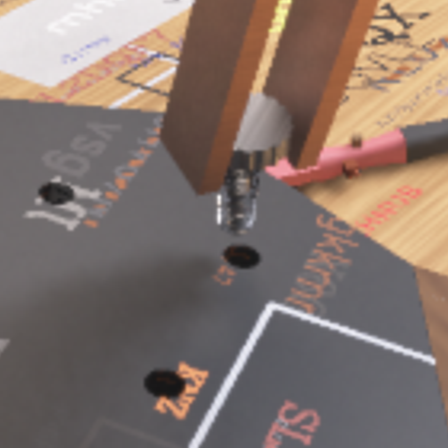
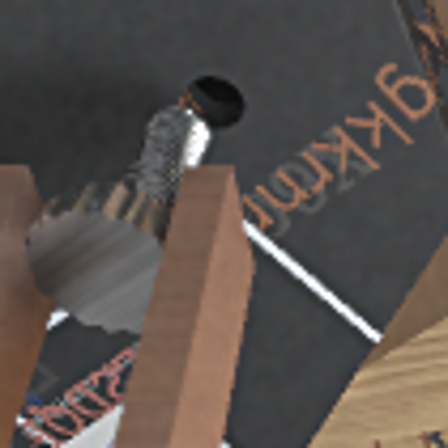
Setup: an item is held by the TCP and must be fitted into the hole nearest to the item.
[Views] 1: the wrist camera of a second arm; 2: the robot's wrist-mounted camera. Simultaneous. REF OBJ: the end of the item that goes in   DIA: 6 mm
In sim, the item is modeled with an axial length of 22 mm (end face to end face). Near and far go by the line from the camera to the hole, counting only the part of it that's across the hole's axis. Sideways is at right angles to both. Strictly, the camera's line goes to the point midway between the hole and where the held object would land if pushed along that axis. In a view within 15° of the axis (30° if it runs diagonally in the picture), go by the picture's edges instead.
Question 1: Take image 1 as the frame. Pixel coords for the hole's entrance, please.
[241, 256]
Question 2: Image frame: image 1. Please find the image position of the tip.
[235, 223]
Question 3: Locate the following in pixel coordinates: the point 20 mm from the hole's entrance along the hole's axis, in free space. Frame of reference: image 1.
[260, 159]
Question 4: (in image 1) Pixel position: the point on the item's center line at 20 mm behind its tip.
[245, 129]
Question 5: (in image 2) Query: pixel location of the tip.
[180, 130]
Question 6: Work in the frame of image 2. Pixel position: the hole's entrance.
[214, 103]
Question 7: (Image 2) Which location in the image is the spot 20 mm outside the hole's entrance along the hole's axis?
[173, 213]
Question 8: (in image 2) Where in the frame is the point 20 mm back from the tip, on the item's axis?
[111, 261]
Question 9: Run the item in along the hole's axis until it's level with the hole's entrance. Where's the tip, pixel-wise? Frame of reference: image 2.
[194, 95]
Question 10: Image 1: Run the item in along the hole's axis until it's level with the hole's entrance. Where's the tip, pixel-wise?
[229, 255]
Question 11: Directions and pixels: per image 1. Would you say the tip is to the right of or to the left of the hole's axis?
left
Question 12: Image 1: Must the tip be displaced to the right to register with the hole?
yes
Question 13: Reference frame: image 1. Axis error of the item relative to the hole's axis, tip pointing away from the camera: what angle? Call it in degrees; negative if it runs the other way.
6
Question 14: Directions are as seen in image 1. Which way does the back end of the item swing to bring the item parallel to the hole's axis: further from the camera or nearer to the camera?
further
